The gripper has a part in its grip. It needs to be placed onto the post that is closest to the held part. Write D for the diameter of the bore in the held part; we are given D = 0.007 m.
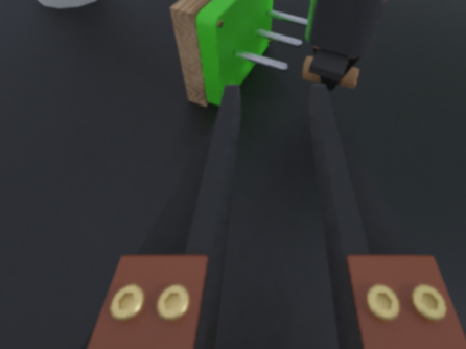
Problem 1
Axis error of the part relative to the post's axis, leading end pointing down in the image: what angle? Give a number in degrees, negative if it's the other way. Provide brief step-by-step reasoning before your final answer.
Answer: Leading end at [305, 67]
30 mm back along its center line: [343, 75]
If it were straight, that would be at [342, 78]
The difference has a component of 2.7 px up in the image
At about 1.32 px/mm, that's 2.7 / 1.32 = 2.0 mm
Its back end leans asin(2.0 / 30) = 4° that way, so its leading end points down in the image
Answer: +4
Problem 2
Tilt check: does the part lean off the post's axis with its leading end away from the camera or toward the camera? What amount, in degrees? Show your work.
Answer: If it were straight, the part would be seen about 82° from end-on
It's seen about 78° from end-on
Its back end leans 82 - 78 = 4° toward the camera, so its leading end points away from the camera
Answer: Away, 4°
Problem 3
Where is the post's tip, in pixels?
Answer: [287, 68]
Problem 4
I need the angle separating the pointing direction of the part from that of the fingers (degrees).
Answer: 85°
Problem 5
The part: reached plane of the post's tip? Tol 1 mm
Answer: No
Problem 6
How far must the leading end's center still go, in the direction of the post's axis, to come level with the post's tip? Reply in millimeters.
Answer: 12.2 mm
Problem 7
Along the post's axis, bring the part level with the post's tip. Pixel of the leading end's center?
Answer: [291, 63]
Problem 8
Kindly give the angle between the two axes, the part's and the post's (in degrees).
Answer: 5°
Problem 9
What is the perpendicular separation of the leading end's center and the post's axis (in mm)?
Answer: 8.1 mm
